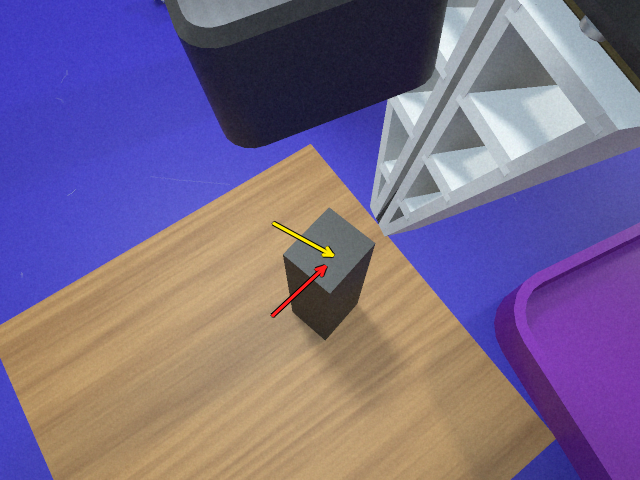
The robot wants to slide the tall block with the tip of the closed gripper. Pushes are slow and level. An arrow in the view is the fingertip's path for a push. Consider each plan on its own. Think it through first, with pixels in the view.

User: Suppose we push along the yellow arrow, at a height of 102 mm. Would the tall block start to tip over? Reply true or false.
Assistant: Center of mass: [326, 283]
Path: [273, 223] to [332, 255]
The push is 102 mm up, and the edge of the base is 16 mm past the center of mass.
Tipping takes table friction over about 0.2, and most tables have more.
Answer: true

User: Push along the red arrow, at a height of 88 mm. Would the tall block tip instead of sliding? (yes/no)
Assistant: Center of mass: [326, 283]
Path: [272, 315] to [324, 266]
The push is 88 mm up, and the edge of the base is 17 mm past the center of mass.
Tipping takes table friction over about 0.2, and most tables have more.
Answer: yes
